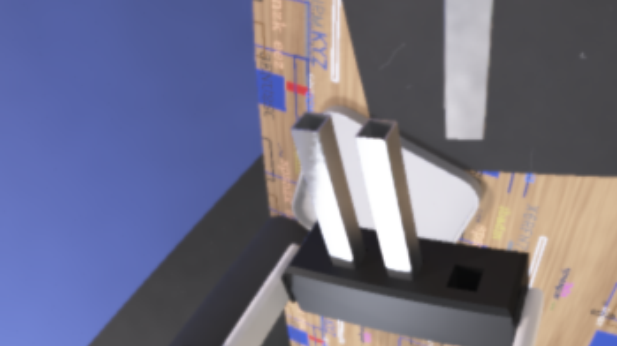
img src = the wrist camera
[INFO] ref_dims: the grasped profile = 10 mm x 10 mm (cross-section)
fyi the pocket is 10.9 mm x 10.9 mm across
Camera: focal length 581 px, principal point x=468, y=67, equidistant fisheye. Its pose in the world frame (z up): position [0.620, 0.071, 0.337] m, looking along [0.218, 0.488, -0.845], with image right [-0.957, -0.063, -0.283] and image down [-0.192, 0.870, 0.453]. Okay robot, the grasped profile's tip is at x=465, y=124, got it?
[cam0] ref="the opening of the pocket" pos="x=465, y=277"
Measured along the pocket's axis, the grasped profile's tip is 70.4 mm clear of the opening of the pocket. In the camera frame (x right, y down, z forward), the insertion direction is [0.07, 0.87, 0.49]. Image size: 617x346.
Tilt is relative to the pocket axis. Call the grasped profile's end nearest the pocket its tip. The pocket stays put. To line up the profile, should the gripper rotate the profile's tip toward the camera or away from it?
Rotate the tip 16.1° toward the camera.
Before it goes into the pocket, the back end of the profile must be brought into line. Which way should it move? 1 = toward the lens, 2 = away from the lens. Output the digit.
2
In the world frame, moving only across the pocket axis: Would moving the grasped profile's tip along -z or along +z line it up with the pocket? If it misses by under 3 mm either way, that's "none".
-z
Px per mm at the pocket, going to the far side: 2.2
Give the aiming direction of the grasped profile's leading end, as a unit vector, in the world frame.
[0.04, 0.96, -0.27]
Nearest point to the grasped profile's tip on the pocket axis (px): x=445, y=110
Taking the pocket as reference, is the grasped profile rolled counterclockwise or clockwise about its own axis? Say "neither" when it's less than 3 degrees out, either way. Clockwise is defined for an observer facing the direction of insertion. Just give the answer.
Counterclockwise
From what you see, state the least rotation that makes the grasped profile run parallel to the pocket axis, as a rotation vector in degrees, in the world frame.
[13, 2, 10]
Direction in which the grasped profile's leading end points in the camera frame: [-0.02, 0.71, 0.71]
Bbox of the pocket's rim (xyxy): [446, 264, 484, 292]
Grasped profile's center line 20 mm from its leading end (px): x=466, y=70
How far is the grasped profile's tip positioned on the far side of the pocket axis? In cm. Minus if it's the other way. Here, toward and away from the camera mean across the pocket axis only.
-0.73
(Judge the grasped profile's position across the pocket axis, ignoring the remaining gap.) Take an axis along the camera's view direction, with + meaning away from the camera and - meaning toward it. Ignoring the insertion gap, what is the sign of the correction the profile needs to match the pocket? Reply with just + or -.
+
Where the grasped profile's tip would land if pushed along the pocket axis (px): x=481, y=292
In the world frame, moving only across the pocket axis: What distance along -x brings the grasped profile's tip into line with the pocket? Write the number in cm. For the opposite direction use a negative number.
-0.71
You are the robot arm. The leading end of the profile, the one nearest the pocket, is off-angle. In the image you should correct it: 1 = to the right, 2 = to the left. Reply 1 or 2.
1
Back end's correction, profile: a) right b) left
b
